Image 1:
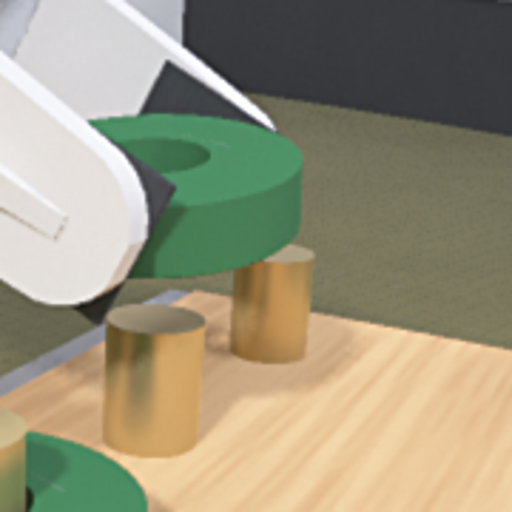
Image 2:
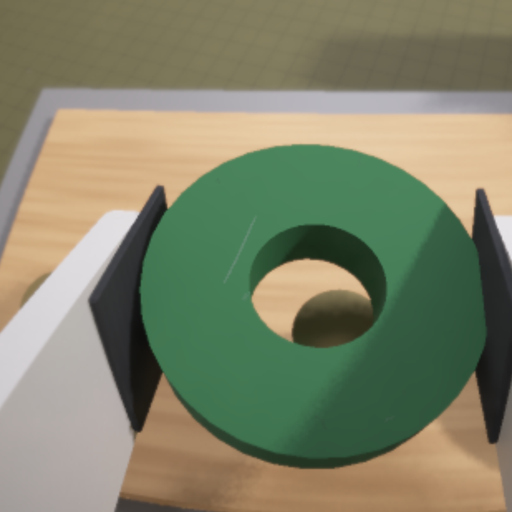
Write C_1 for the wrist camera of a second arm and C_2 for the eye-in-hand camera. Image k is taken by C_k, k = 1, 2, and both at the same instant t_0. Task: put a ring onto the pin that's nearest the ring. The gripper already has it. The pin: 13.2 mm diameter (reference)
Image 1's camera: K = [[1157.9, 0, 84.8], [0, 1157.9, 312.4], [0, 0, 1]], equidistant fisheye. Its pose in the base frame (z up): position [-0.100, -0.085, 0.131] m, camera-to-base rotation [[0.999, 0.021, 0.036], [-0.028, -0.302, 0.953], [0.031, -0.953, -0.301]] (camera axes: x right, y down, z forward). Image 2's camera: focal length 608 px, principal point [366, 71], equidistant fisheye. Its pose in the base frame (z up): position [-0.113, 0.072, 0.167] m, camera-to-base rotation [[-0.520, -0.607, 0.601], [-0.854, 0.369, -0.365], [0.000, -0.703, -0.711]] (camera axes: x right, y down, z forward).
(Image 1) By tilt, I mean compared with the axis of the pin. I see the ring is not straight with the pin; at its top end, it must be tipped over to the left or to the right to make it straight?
It must be tipped to the right.

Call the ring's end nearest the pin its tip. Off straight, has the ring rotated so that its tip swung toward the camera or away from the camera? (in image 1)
Away from the camera

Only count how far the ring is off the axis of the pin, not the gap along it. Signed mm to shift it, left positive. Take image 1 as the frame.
-1.0 mm

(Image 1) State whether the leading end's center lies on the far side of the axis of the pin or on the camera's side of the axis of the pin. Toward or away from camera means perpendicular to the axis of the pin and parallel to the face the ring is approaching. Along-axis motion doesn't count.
Far side

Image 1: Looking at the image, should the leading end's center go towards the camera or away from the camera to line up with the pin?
Towards
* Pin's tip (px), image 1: [156, 318]
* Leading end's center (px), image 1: [153, 220]
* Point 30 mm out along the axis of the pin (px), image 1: [167, 91]
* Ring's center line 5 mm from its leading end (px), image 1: [153, 185]
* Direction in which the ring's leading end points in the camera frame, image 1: [0.04, 0.90, 0.43]
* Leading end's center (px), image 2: [311, 313]
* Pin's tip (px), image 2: [338, 331]
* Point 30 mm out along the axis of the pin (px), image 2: [326, 226]
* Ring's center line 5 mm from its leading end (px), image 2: [315, 297]
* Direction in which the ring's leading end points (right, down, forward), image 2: [-0.16, 0.70, 0.70]
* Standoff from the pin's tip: 12.4 mm
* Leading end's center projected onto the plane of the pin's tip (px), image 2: [318, 346]
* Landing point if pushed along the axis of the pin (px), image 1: [149, 310]
